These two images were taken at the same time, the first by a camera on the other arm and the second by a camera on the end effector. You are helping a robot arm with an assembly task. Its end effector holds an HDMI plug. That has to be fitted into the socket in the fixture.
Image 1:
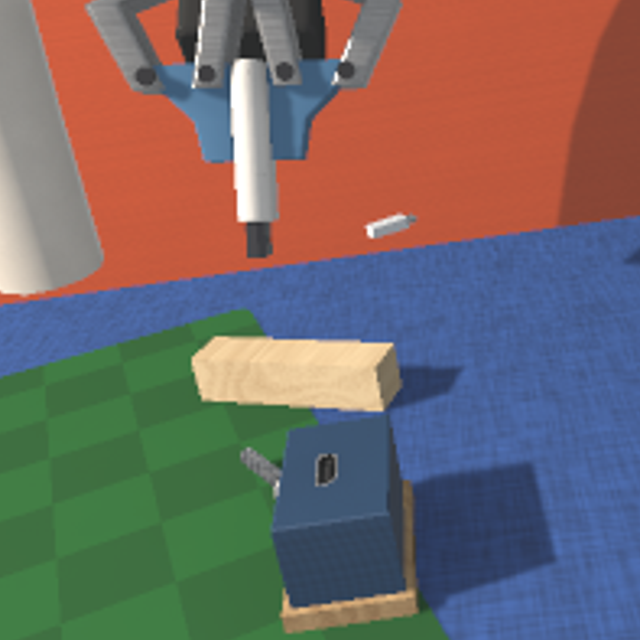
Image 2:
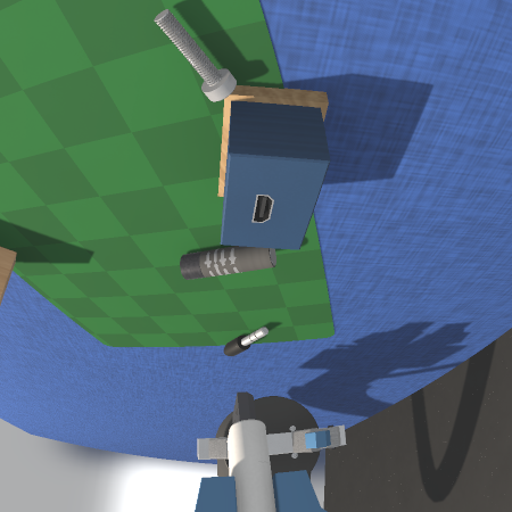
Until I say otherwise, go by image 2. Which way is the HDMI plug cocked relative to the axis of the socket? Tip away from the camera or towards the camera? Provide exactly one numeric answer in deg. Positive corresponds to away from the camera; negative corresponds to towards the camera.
+17
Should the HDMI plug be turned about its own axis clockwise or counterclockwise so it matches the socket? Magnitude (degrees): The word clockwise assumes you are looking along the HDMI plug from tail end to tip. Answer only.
0°
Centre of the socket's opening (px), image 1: [327, 468]
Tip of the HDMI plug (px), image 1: [261, 256]
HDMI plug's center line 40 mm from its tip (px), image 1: [251, 97]
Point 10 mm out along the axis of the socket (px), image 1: [320, 439]
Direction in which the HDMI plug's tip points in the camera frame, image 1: [0.03, 0.99, 0.12]
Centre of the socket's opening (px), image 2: [263, 209]
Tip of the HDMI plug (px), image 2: [242, 404]
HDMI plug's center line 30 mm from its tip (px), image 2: [252, 506]
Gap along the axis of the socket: 67 mm
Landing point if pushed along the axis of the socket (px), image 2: [250, 210]
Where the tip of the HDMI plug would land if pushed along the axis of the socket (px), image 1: [311, 473]
